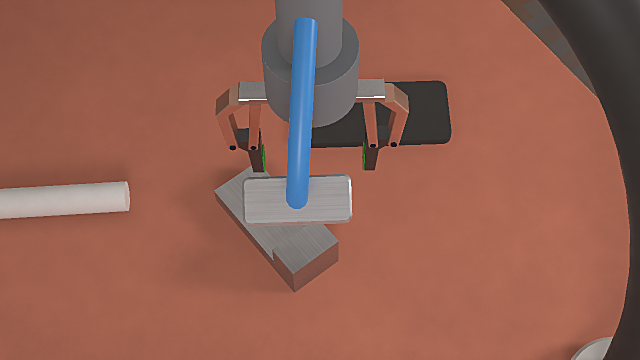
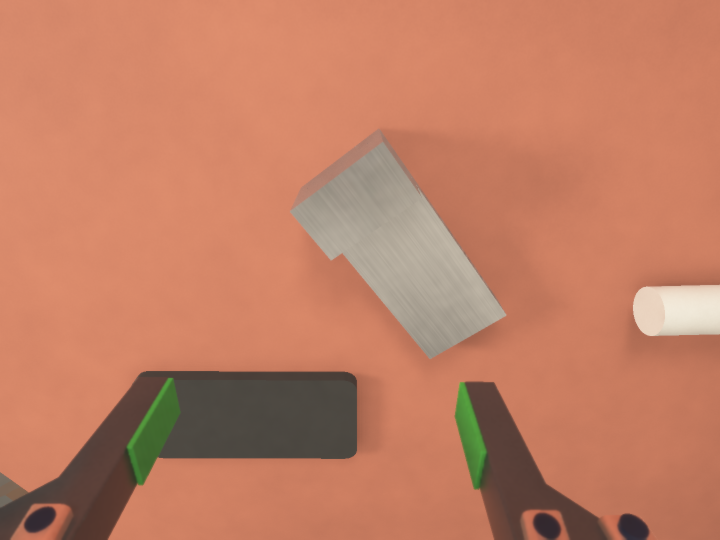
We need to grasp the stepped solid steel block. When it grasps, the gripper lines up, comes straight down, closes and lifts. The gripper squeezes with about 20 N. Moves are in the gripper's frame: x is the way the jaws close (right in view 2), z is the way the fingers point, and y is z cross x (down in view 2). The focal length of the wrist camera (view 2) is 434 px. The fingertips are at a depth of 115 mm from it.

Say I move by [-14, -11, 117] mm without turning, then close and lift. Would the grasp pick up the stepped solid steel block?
No
